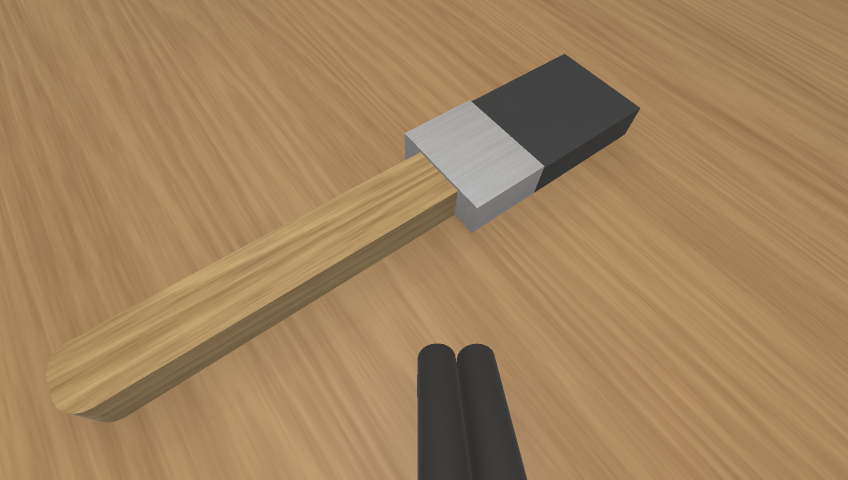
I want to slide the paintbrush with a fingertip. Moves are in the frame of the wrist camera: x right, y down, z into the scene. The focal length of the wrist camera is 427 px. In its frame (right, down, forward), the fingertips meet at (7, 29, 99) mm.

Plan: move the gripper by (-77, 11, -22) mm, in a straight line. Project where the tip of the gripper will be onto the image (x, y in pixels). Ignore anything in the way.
(35, 463)

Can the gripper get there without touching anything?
Yes

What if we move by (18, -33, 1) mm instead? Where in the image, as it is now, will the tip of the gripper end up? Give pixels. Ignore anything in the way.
(533, 222)
